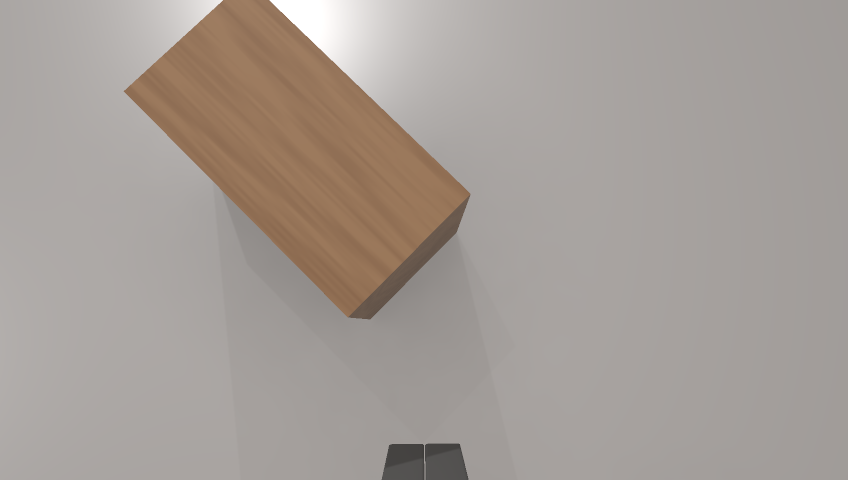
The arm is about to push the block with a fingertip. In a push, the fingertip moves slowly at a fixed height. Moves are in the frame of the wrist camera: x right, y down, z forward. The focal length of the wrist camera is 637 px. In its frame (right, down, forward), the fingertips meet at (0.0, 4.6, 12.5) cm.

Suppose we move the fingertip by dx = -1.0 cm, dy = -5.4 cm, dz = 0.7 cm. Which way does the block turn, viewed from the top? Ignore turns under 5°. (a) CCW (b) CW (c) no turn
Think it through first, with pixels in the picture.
The push goes from (424, 472) to (377, 197).
In the picture, it goes mostly up.
The center of mass is at (317, 173).
The push's line passes right of the center of mass.
Pushing up, right of the center of mass, turns it counterclockwise.
Answer: a

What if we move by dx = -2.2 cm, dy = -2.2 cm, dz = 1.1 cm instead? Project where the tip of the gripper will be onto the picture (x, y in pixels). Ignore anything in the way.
(323, 349)

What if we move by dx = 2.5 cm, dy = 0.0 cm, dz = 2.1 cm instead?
(532, 439)

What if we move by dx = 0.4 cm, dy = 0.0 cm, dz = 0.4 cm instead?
(445, 465)

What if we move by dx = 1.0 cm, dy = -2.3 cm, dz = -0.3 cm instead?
(475, 356)
